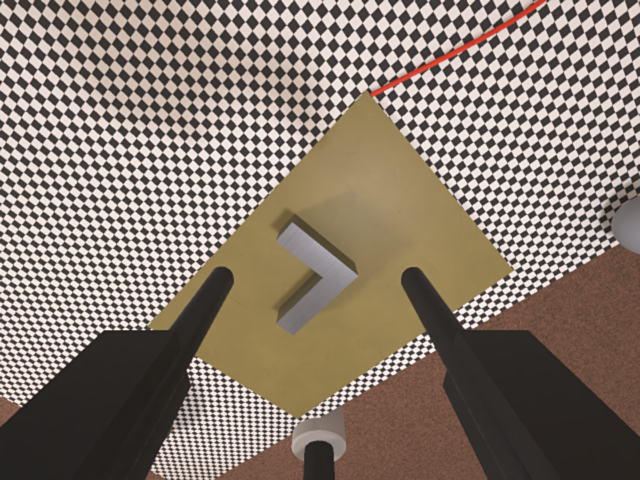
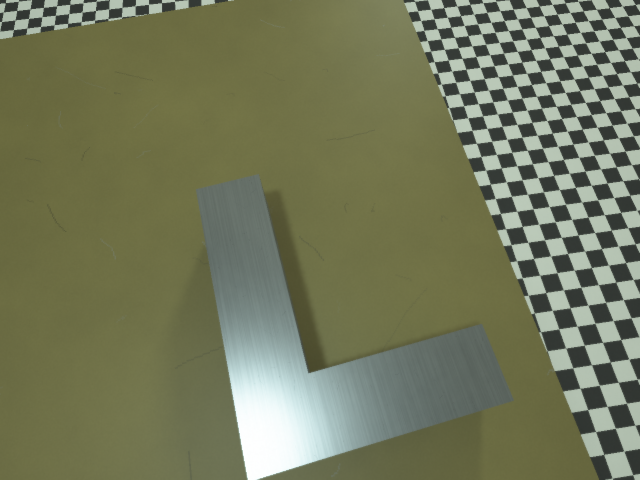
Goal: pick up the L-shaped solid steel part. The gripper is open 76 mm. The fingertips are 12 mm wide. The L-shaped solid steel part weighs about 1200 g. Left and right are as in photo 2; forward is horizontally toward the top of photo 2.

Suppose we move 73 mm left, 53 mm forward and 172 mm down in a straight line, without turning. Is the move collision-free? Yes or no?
No
